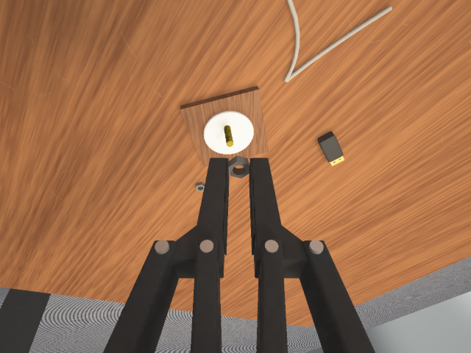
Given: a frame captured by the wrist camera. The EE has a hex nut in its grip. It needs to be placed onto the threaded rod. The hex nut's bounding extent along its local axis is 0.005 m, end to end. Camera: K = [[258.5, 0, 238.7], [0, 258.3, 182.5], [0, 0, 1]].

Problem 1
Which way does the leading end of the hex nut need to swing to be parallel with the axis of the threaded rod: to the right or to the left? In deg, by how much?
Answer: Hard to tell from this view: somewhere between 23° left and 7° right. I'd look again from closer, or from another side.
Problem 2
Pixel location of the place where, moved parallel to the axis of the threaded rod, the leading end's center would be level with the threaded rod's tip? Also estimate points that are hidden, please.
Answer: (225, 96)
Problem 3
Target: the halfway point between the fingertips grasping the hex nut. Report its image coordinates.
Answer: (239, 169)
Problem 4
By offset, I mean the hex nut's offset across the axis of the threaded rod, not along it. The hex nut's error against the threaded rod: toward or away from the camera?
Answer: Toward
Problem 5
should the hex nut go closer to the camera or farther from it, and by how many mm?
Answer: farther from the camera, 40.8 mm
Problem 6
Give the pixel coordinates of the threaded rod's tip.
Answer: (230, 144)
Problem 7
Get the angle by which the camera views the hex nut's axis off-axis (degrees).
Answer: 39°
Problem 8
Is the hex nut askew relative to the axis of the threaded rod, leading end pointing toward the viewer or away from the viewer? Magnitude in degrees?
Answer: Hard to tell from this view: somewhere between 9° toward and 21° away. A closer look or another angle would help.
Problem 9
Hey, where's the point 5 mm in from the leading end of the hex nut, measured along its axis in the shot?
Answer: (239, 170)
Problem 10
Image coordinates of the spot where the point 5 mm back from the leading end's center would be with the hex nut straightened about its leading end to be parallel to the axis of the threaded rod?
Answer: (240, 170)
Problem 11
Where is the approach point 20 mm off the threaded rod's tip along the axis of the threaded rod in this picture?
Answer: (232, 160)
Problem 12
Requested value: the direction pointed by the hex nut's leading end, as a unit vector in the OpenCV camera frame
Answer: [0.01, -0.69, 0.72]
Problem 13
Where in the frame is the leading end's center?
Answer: (239, 163)
